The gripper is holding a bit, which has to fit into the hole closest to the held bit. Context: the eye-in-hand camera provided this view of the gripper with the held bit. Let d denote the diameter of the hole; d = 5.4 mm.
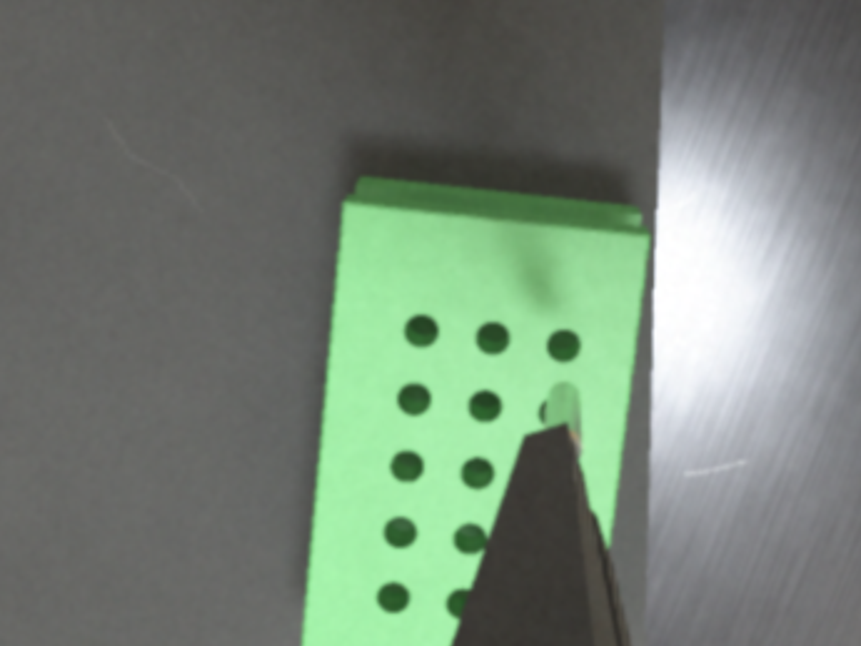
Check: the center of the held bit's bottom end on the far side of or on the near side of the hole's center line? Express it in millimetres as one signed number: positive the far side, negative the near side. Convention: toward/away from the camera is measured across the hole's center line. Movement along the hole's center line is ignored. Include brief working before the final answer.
Leading end at [563, 397], hole at [563, 345]
Gap along the axis ≈ 23.5 mm
Pushed straight in, it lands at [559, 345]
Its miss has a component of 1.1 px to the near side
Scale that way ≈ 6.35 px/mm
Offset = 1.1 / 6.35 = 0.2 mm
So: -0.2

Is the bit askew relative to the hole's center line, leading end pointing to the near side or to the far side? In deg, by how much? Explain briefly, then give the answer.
If it were straight, the bit would be seen about 20° from end-on
It's seen about 12° from end-on
Its back end leans 20 - 12 = 8° to the near side, so its leading end points to the far side
So: 8 degrees to the far side

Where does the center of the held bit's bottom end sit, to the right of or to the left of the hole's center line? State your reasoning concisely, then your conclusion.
Leading end at [563, 397], hole at [563, 345]
Gap along the axis ≈ 23.5 mm
Pushed straight in, it lands at [559, 345]
Its miss has a component of 4.1 px left
Scale that way ≈ 6.59 px/mm
Offset = 4.1 / 6.59 = 0.6 mm
So: left

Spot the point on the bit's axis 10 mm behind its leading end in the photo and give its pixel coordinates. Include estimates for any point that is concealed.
[563, 414]

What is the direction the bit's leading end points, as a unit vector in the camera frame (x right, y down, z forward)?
[-0.01, -0.02, 1.00]

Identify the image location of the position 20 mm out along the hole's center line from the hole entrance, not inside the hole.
[567, 389]
